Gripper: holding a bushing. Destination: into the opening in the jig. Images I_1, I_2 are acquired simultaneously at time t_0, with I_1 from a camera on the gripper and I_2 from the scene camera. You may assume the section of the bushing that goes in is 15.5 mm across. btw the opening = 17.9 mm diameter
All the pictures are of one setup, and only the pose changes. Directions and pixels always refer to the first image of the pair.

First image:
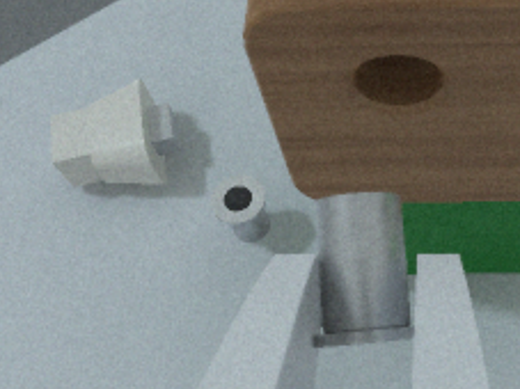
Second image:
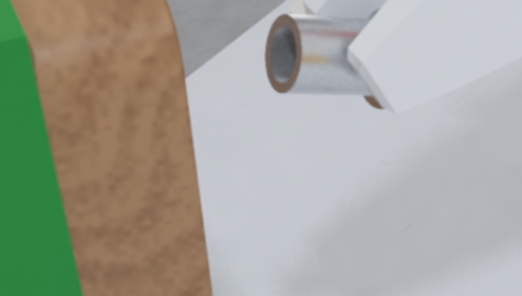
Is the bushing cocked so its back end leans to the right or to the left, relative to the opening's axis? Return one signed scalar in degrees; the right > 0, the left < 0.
5
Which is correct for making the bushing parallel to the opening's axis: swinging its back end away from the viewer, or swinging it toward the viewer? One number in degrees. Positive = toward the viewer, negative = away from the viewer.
17

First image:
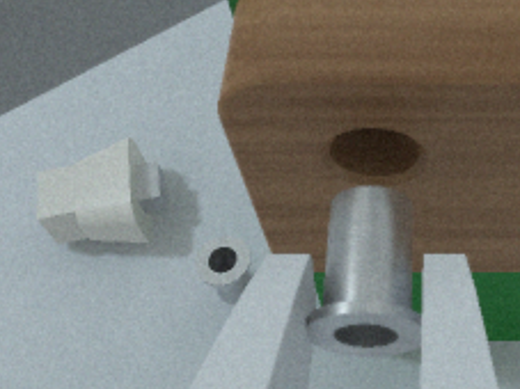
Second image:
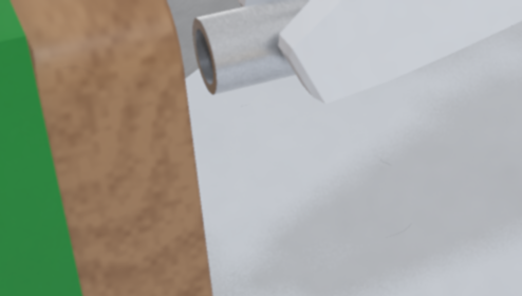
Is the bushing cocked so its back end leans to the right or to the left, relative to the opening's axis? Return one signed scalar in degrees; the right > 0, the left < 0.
0
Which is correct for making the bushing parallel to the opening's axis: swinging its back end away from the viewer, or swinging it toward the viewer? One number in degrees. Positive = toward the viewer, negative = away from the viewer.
0

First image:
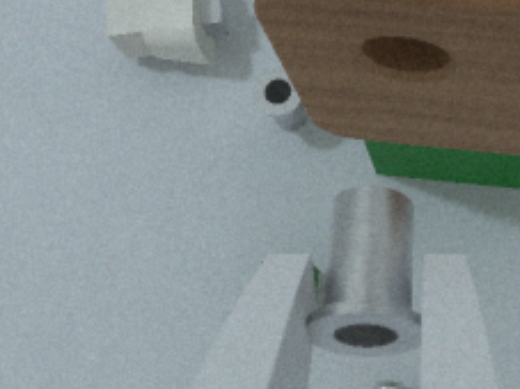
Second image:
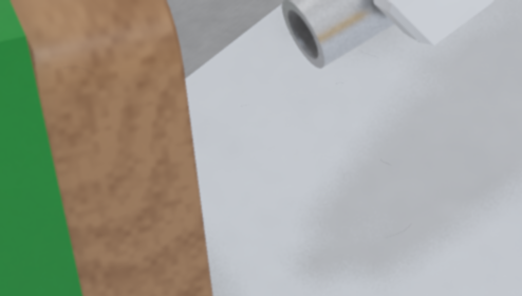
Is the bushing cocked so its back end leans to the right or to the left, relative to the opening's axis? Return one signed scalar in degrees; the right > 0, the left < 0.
5
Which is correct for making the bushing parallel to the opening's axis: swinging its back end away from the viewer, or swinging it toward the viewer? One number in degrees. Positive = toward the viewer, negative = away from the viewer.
-16

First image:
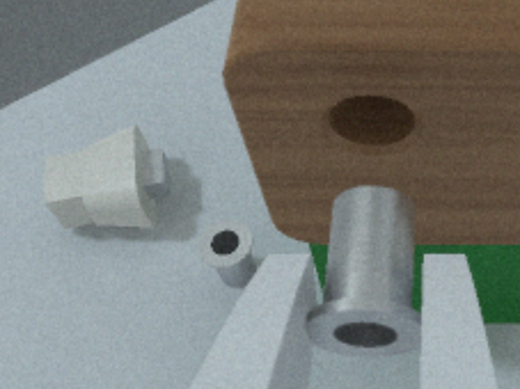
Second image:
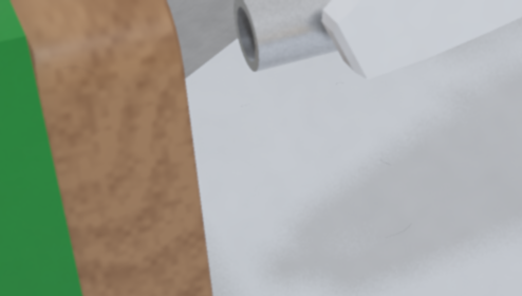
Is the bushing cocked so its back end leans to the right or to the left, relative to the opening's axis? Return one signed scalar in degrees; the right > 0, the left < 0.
-1
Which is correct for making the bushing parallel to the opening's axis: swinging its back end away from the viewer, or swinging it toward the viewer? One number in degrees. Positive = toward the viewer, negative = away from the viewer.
-1

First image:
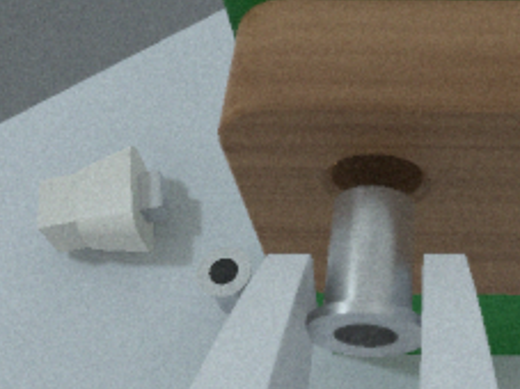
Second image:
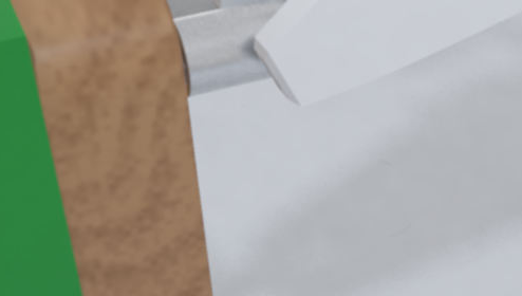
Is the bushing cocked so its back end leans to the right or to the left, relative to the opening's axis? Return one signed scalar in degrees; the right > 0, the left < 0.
-1
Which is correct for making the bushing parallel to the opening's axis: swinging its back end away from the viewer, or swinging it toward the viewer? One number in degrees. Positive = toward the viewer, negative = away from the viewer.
0
